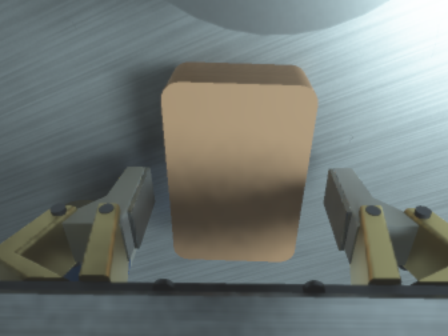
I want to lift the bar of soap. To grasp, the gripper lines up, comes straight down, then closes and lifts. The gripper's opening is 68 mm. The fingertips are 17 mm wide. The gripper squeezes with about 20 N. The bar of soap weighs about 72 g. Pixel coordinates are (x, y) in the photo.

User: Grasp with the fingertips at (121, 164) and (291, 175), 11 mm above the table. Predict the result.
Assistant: A finger hits the bar of soap on the way in.
